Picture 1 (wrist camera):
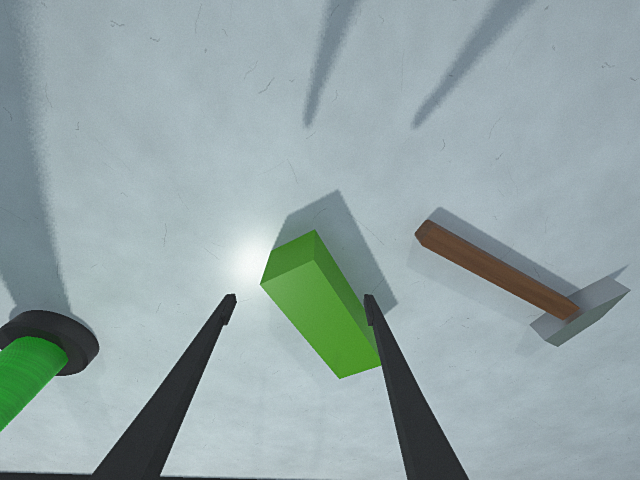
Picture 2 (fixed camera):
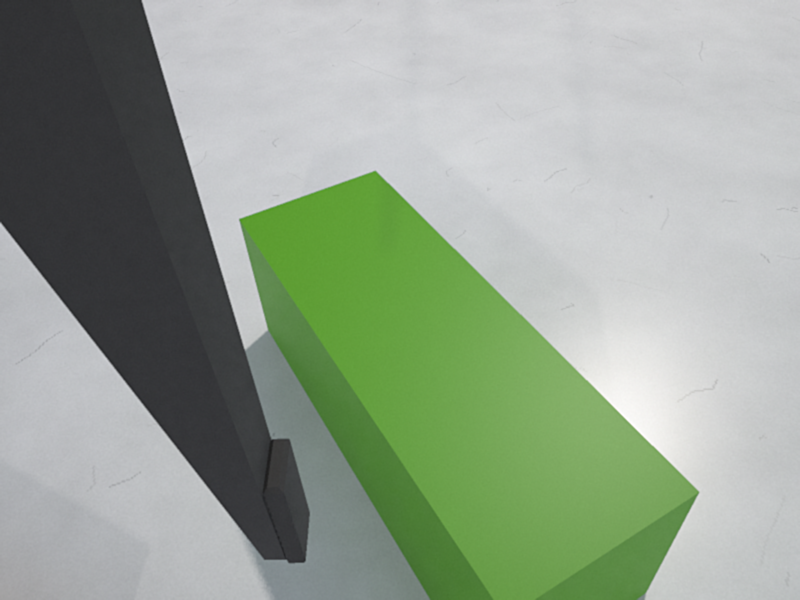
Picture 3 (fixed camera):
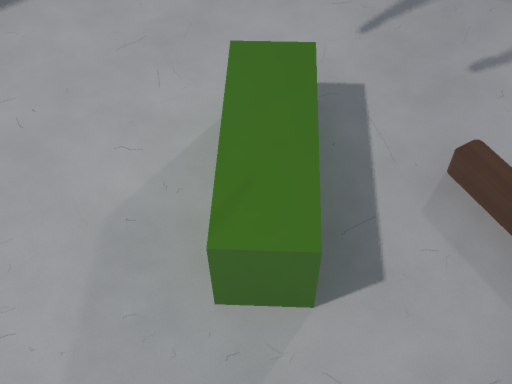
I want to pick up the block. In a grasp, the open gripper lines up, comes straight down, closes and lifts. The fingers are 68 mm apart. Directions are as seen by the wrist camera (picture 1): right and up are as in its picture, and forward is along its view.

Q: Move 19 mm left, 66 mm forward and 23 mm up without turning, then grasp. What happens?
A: A finger catches its edge, and pushes it aside.
